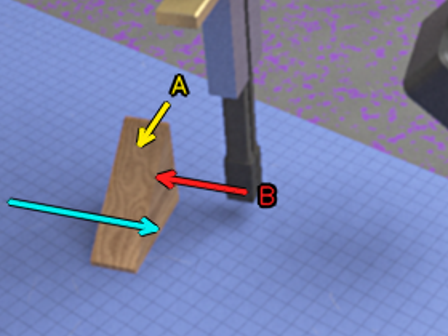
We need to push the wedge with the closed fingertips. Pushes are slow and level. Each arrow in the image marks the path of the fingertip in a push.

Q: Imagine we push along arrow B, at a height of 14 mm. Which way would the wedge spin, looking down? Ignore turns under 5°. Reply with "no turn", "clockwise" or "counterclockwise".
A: counterclockwise
